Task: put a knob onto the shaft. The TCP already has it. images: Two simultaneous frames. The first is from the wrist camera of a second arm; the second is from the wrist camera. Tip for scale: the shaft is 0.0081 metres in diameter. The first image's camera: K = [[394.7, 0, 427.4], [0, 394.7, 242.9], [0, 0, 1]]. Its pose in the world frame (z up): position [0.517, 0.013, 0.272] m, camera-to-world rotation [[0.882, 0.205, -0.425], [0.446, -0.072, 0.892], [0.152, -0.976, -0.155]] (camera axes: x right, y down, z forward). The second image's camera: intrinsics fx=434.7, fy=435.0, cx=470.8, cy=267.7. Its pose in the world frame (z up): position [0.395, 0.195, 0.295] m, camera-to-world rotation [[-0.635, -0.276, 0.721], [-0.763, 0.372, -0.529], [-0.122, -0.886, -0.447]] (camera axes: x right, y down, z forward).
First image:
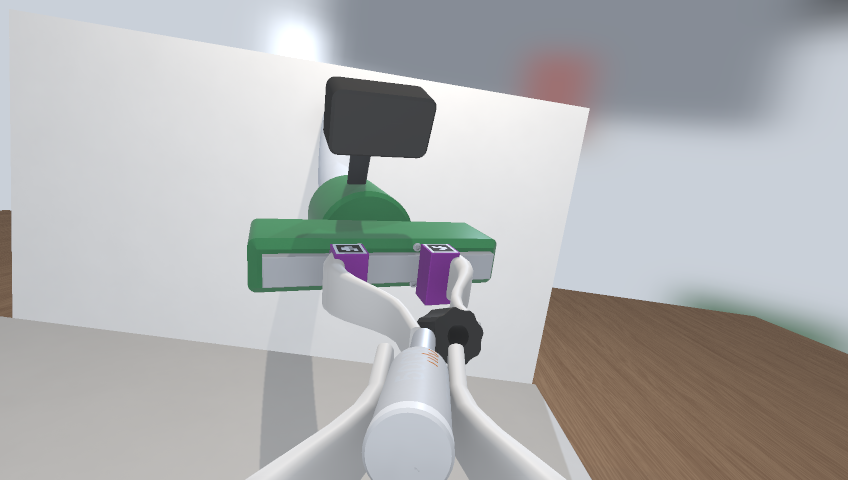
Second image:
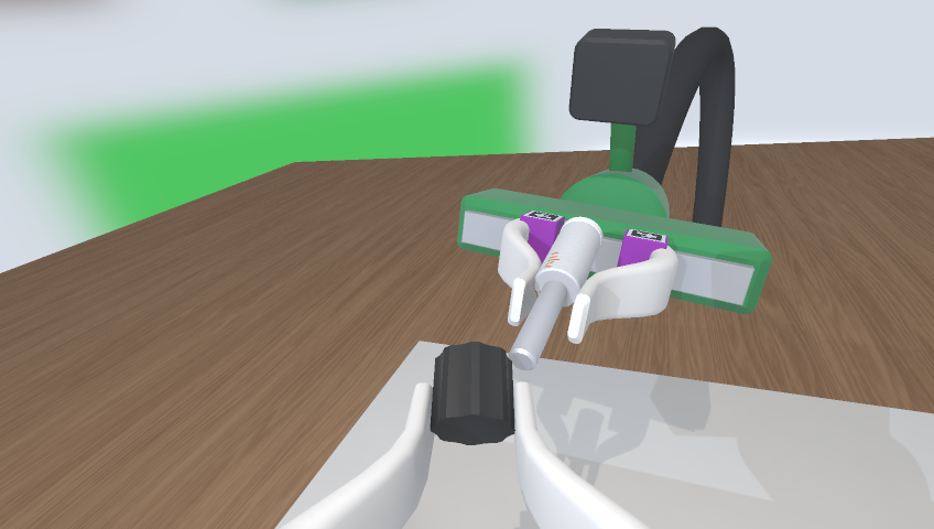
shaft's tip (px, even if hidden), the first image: x=423, y=338
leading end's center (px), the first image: x=458, y=336
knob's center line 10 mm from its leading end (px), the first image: x=446, y=335
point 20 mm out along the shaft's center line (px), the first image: x=425, y=324
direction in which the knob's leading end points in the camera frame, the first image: [0.36, -0.20, -0.91]
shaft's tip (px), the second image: x=521, y=361
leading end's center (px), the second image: x=473, y=360
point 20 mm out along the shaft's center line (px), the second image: x=493, y=420
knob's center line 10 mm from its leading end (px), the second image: x=473, y=395
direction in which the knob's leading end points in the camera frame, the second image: [0.01, -0.76, 0.64]
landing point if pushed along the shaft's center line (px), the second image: x=480, y=349
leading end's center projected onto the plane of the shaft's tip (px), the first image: x=458, y=339
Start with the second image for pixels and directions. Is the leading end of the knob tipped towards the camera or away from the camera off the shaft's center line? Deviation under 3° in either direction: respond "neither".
towards
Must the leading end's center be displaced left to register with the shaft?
no
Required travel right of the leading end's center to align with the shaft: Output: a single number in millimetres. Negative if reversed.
+11.5
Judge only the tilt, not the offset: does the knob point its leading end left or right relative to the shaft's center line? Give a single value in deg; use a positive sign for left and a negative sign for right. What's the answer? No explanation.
+26
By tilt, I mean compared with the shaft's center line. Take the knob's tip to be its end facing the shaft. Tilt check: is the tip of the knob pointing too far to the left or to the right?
left
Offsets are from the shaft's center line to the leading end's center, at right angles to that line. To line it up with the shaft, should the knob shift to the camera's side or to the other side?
the camera's side
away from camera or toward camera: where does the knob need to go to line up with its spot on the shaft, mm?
toward camera, 4.1 mm
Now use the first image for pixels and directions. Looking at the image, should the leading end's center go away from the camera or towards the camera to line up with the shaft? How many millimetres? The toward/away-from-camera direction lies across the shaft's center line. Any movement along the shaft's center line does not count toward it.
0.6 mm towards
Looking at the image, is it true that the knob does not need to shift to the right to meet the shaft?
Yes
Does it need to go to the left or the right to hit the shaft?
left
